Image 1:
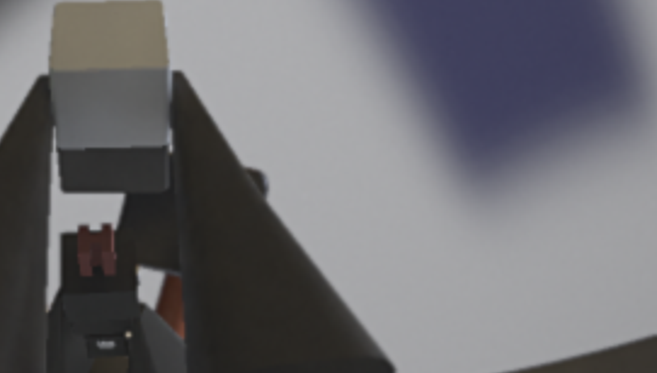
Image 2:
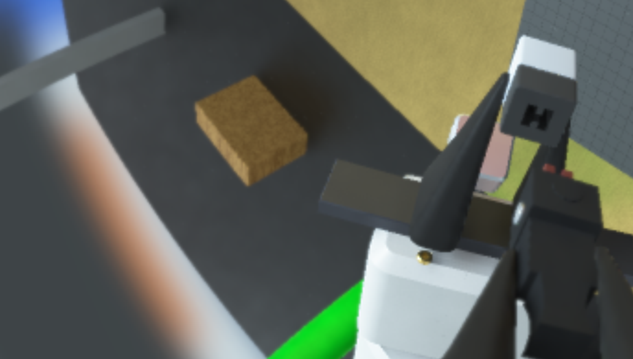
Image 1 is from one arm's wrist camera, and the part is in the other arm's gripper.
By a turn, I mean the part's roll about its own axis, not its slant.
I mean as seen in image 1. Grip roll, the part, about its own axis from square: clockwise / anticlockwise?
Anticlockwise
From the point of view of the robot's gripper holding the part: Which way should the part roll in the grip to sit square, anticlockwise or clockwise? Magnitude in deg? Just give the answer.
23 deg anticlockwise
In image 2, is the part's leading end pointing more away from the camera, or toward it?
Away
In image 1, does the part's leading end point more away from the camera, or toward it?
Toward
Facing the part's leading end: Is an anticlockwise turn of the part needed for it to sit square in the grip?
No
